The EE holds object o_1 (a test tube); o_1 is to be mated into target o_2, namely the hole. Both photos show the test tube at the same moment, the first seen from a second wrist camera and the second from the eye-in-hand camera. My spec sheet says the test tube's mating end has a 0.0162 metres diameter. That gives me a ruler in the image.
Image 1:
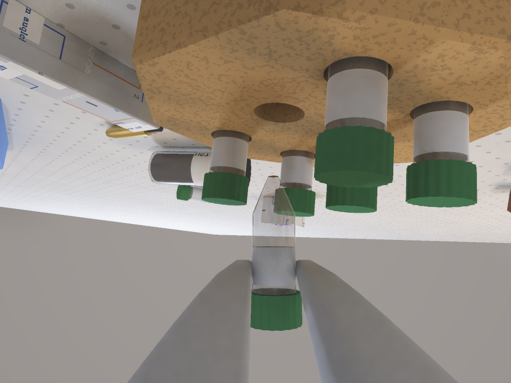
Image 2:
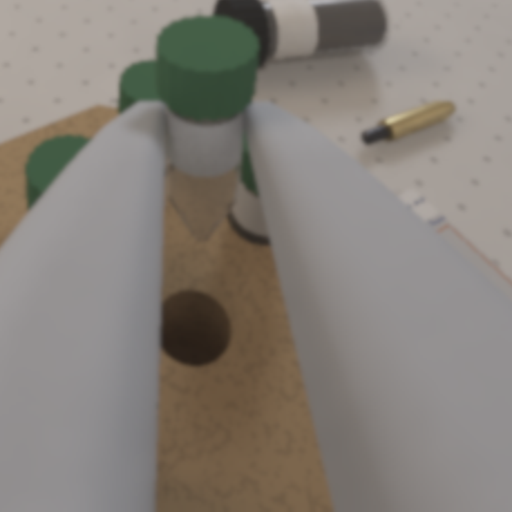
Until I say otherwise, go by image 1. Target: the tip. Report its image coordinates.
(273, 176)
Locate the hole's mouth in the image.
(279, 113)
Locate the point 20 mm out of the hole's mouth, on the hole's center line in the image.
(274, 165)
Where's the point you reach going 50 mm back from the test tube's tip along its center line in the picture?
(274, 311)
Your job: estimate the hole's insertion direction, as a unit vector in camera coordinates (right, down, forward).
[0.09, -0.98, 0.18]
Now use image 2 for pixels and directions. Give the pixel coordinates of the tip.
(201, 235)
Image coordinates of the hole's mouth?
(192, 326)
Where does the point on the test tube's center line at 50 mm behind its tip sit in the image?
(206, 59)
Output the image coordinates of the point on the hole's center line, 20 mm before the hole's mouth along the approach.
(202, 274)
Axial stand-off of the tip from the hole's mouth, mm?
22 mm
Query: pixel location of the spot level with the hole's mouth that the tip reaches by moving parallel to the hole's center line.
(191, 293)
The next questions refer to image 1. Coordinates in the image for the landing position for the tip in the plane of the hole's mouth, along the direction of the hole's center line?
(278, 121)
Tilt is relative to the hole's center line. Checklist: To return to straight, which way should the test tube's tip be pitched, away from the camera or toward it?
The tip should be pitched 3° away from the camera.
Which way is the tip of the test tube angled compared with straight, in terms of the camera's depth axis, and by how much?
Toward the camera, 3°
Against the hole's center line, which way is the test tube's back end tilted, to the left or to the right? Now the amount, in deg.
Right, 5 degrees
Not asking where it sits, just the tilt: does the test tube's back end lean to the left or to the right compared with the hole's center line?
Right
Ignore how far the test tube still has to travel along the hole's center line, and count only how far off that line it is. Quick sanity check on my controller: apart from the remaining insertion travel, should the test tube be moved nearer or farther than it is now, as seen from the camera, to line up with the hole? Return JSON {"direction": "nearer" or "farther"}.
{"direction": "nearer"}
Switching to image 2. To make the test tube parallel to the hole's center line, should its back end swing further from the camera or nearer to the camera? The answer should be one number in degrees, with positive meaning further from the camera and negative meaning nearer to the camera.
-2
